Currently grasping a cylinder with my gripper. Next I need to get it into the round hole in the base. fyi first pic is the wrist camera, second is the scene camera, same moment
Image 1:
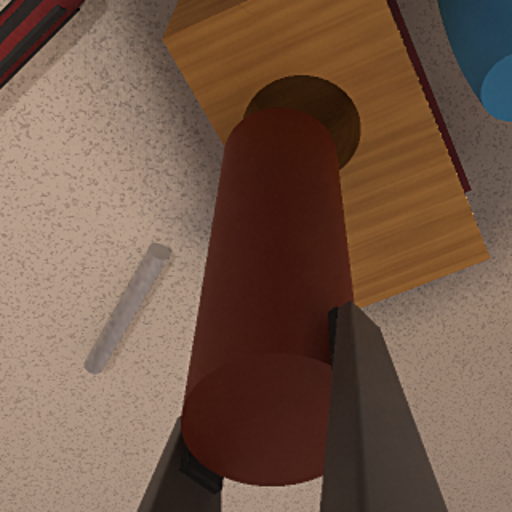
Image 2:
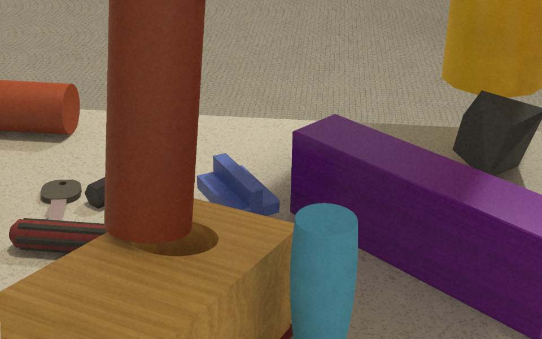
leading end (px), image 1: (280, 159)
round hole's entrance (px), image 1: (301, 130)
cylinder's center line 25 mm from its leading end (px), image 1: (279, 205)
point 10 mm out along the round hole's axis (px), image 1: (302, 147)
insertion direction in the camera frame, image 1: [-0.08, -0.50, 0.86]
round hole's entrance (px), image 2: (173, 236)
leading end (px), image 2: (148, 225)
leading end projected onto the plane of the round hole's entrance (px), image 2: (147, 234)
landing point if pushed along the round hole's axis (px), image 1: (280, 153)
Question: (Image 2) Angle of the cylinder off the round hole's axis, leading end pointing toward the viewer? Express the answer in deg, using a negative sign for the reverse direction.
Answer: 0
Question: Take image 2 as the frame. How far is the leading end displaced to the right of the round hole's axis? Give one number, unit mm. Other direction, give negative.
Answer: -9.2
